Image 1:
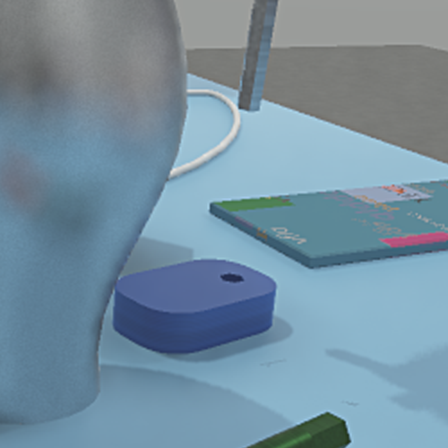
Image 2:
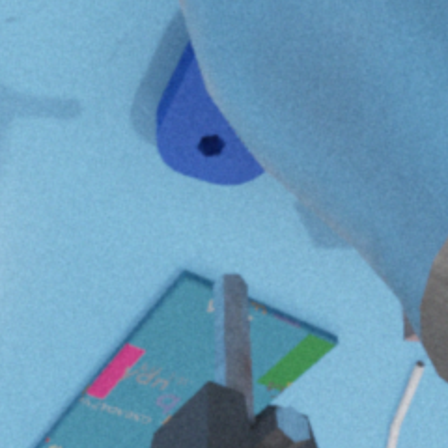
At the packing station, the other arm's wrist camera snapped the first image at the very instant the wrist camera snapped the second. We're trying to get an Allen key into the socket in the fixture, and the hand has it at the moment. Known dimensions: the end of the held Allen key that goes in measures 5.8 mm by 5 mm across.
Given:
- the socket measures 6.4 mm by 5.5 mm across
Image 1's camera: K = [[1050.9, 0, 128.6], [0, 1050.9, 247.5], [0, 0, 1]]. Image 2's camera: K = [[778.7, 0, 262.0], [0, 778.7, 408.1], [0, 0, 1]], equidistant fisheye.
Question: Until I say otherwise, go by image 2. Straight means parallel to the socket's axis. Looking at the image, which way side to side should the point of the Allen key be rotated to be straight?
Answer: Left
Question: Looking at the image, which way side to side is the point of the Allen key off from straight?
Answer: Right
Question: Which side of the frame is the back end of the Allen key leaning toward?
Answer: Left
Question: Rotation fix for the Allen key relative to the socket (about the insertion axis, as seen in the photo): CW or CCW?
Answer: CCW
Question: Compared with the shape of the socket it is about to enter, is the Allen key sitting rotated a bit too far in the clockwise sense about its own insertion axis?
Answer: Yes
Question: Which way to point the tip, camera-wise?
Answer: Toward the camera.
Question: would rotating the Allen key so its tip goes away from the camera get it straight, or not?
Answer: no
